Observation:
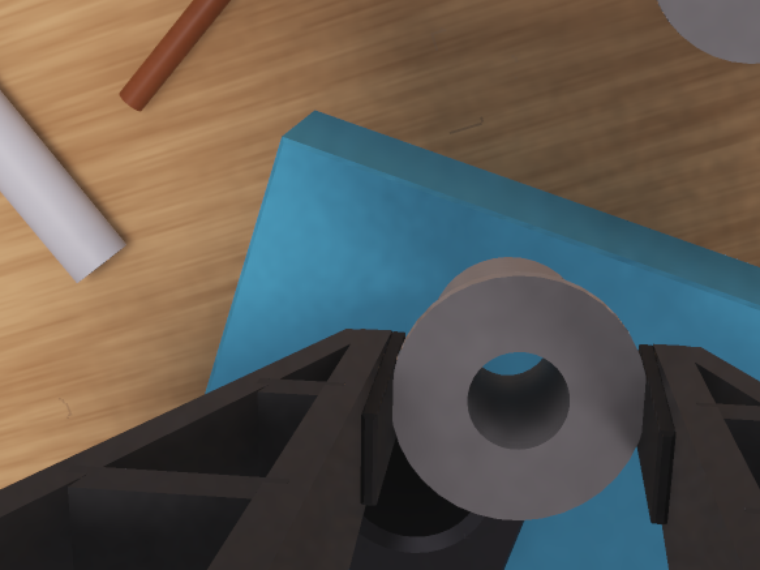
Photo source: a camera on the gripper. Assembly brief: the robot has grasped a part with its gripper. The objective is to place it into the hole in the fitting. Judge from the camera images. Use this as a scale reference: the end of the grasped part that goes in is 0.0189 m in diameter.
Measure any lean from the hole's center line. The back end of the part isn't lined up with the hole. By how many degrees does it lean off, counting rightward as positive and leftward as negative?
+3°
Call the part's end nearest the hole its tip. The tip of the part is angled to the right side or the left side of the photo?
It is angled to the left side.
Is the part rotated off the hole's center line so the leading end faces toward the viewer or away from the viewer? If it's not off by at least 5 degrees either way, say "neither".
neither
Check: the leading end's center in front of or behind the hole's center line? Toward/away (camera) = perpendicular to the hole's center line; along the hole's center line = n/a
in front
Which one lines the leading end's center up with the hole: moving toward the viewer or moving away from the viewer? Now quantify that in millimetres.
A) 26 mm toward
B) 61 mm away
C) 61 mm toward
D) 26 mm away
D
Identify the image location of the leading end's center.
x=508, y=334
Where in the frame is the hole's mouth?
x=411, y=478
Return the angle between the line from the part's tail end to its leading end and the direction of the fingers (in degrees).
5
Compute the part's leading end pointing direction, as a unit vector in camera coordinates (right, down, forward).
[0.04, -0.25, 0.97]
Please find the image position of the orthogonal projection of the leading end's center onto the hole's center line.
x=402, y=515
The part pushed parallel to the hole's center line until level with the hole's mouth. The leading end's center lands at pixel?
x=510, y=306
